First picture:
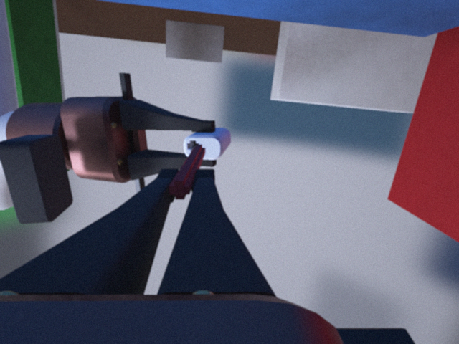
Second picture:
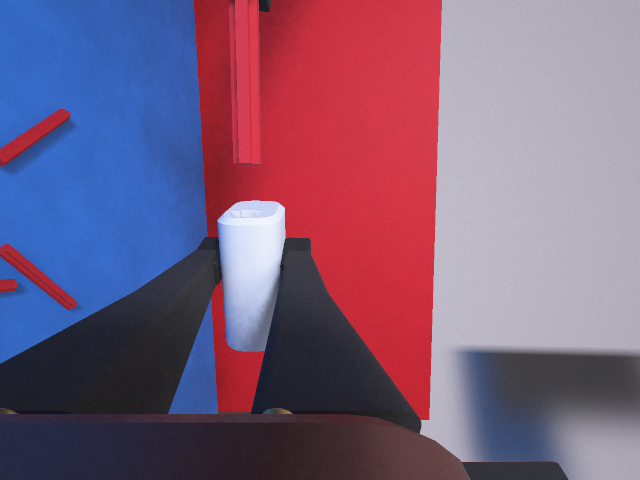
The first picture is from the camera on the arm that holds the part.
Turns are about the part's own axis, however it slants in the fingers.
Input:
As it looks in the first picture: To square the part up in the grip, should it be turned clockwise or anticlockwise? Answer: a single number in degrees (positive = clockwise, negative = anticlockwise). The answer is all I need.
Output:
0
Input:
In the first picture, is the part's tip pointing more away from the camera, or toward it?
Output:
away
